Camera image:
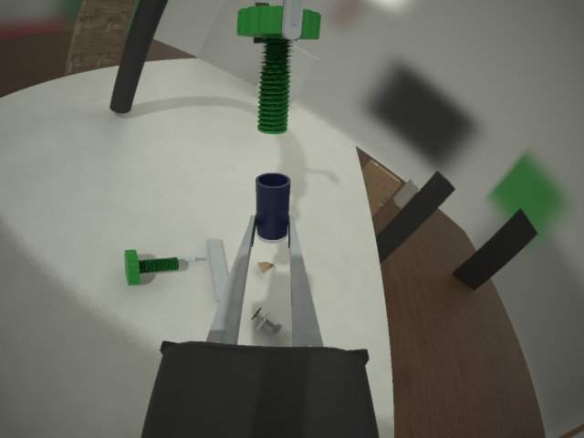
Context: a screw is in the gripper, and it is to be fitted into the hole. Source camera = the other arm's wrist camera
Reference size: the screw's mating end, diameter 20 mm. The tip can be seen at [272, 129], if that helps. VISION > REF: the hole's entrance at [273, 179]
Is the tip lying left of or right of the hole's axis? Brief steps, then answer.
Tip at [272, 129], hole at [273, 179]
Gap along the axis ≈ 34.8 mm
Pushed straight in, it lands at [271, 177]
Its miss has a component of 2.1 px left
Scale that way ≈ 1.43 px/mm
Offset = 2.1 / 1.43 = 1.5 mm
So: left

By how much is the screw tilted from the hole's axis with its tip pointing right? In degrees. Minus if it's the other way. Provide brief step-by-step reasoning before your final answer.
Tip at [272, 129]
50 mm back along its center line: [276, 53]
If it were straight, that would be at [275, 53]
The difference has a component of 1.3 px right
At about 1.68 px/mm, that's 1.3 / 1.68 = 0.8 mm
Its back end leans asin(0.8 / 50) = 1° that way, so its tip points left
So: -1

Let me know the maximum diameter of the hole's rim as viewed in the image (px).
29 px

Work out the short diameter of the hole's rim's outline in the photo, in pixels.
13 px

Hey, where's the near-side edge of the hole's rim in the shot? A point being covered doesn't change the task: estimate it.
[273, 186]

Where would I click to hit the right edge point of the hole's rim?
[287, 180]

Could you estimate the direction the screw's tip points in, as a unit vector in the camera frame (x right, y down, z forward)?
[-0.07, 0.80, 0.60]

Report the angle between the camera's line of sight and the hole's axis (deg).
64°

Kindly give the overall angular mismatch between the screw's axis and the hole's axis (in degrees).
2°
